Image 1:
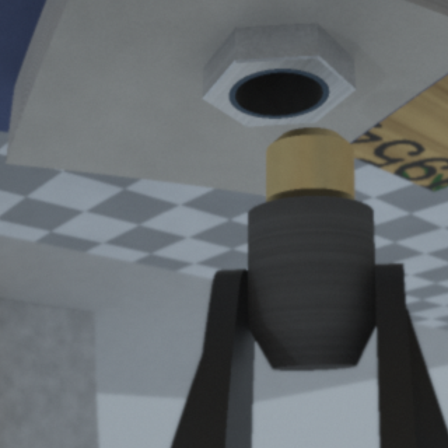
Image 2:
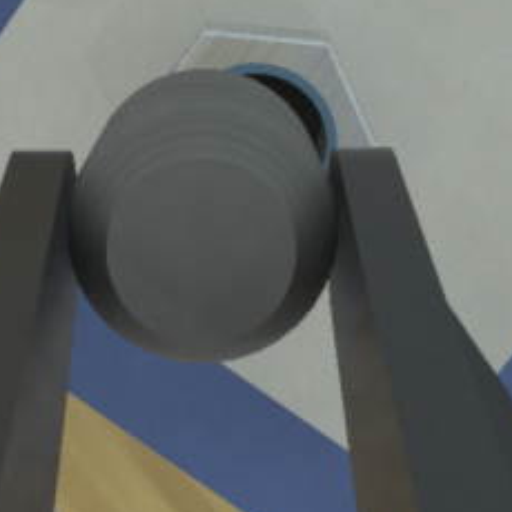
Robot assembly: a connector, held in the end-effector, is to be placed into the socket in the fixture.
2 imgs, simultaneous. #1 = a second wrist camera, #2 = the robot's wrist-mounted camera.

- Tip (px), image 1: x=310, y=138
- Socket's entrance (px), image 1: x=279, y=94
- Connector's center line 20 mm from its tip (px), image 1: x=311, y=248
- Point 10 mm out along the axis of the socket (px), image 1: x=280, y=143
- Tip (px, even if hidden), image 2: x=205, y=156
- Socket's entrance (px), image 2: x=256, y=142
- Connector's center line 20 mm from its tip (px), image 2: x=203, y=195
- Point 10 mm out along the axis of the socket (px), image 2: x=254, y=166
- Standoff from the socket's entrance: 9.2 mm
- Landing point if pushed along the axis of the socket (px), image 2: x=209, y=135
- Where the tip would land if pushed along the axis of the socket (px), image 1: x=308, y=94
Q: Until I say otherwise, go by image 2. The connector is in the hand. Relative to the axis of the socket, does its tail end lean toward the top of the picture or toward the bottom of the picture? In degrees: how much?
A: 5° up
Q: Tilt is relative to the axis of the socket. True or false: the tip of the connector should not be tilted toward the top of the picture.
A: False
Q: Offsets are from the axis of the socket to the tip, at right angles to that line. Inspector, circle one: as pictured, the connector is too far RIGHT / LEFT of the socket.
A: Left
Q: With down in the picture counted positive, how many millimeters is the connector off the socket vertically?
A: -0.7 mm
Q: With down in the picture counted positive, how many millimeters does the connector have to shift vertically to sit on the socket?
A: 0.7 mm
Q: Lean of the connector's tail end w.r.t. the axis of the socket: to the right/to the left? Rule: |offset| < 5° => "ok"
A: ok
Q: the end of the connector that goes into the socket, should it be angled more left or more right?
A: right
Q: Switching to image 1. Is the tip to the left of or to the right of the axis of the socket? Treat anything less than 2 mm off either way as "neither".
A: Right
